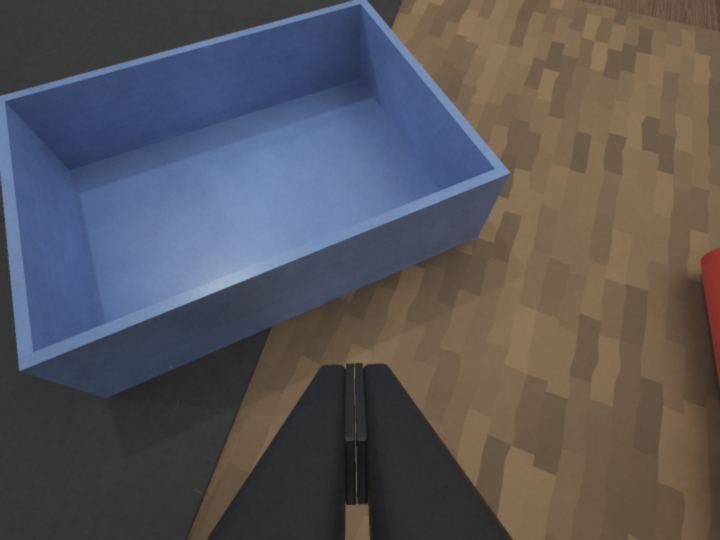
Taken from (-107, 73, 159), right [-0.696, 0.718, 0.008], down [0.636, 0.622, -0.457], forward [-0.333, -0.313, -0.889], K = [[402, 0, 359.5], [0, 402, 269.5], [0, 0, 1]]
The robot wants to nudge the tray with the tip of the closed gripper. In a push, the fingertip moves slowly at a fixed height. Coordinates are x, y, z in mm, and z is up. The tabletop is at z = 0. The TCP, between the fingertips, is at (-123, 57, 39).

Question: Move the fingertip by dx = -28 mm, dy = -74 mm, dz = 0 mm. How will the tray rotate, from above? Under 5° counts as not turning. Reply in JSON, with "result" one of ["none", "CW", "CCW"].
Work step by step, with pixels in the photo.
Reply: The push goes from (354, 389) to (265, 191).
In the photo, it goes mostly up.
The center of mass is at (255, 182). Projected to the push's height, it's at (241, 142).
The push's line passes through the center of mass.
Pushing up, through the center of mass, slides it with almost no turn.
Answer: {"result": "none"}

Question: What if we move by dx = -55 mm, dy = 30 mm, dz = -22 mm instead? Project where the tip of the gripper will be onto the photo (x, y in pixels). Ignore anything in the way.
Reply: (520, 349)

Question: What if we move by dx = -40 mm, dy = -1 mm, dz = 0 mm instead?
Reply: (440, 296)

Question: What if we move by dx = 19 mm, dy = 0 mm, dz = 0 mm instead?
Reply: (305, 440)

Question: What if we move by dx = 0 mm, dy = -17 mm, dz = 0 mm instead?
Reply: (315, 350)

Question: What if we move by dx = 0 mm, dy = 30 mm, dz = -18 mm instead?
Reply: (425, 470)

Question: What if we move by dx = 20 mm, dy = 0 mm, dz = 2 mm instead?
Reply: (302, 442)

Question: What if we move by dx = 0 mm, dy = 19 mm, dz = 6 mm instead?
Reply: (406, 436)

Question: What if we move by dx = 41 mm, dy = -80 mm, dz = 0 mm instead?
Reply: (83, 304)
